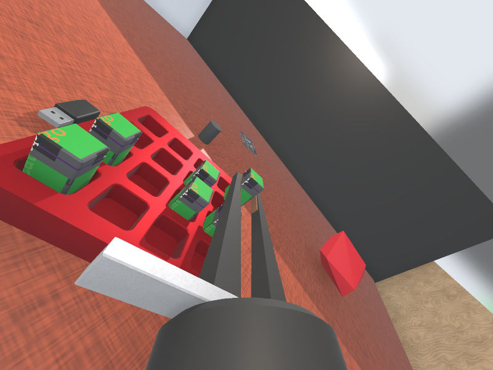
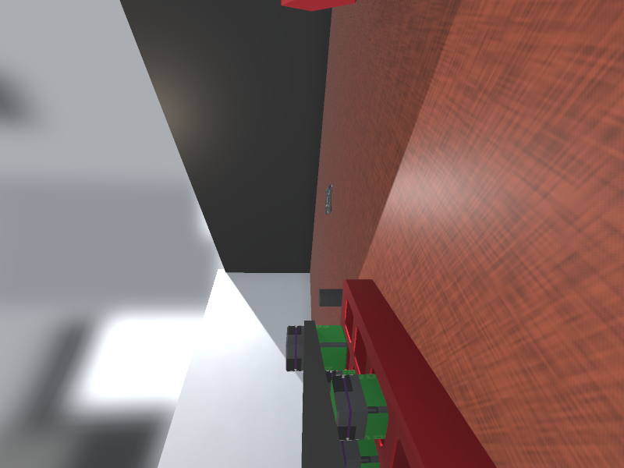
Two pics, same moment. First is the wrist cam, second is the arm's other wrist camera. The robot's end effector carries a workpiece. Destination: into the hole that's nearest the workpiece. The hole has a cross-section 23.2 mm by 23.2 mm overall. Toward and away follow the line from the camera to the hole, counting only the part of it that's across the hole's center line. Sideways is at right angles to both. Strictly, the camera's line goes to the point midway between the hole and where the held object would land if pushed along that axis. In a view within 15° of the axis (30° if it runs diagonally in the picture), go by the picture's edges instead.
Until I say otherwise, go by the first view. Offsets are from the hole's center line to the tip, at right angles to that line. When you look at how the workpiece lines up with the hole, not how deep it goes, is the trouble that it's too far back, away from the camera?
Yes
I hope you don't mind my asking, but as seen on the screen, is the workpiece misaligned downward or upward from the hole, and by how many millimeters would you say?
Downward, 2 mm
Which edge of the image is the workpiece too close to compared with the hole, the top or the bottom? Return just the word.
bottom
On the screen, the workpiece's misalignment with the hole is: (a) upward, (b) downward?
(b) downward
